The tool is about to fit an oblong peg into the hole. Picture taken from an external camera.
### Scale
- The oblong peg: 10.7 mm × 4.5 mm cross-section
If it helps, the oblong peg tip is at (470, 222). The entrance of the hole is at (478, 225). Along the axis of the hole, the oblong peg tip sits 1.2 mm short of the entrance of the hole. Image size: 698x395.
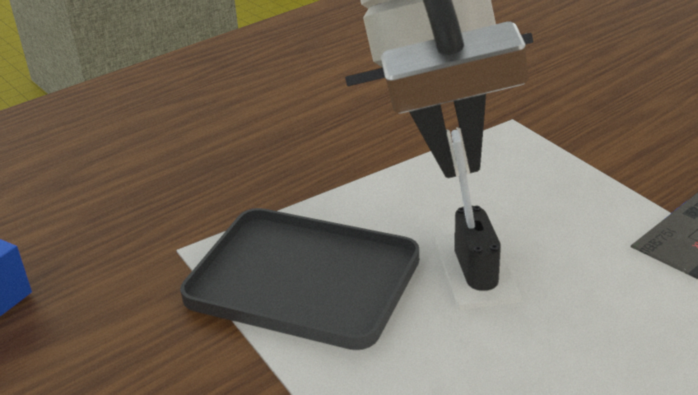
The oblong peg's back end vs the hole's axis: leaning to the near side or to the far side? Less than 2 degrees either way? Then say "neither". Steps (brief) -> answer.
If it were straight, the oblong peg would be seen about 54° from end-on
It's seen about 41° from end-on
Its back end leans 54 - 41 = 13° to the near side, so its tip points to the far side
Answer: near side
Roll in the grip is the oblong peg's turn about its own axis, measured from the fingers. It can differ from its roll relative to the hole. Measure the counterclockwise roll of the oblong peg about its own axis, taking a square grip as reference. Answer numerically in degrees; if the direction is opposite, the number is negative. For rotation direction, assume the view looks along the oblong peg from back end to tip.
0
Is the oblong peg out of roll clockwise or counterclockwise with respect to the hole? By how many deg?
3 degrees clockwise
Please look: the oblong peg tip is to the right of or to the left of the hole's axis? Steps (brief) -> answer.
Tip at (470, 222), hole at (478, 225)
Gap along the axis ≈ 1.2 mm
Pushed straight in, it lands at (470, 224)
Its miss has a component of 7.8 px left
Scale that way ≈ 1.55 px/mm
Offset = 7.8 / 1.55 = 5.0 mm
Answer: left
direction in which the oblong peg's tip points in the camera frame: [0.20, 0.66, 0.73]
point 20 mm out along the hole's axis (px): (479, 200)
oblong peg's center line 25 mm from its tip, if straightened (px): (471, 190)
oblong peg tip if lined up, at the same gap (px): (478, 224)
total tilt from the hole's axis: 16 degrees
